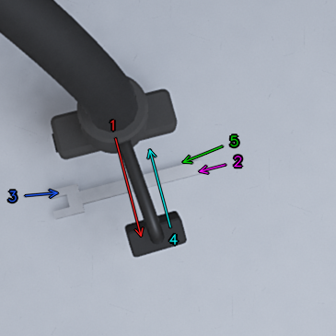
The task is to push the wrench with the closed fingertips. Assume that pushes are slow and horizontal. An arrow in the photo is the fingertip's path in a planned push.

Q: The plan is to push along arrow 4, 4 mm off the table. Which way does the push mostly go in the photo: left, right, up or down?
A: up

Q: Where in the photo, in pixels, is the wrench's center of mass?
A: [120, 187]

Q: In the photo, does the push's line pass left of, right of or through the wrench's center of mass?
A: Right of it

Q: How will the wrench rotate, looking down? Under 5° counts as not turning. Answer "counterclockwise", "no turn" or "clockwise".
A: counterclockwise
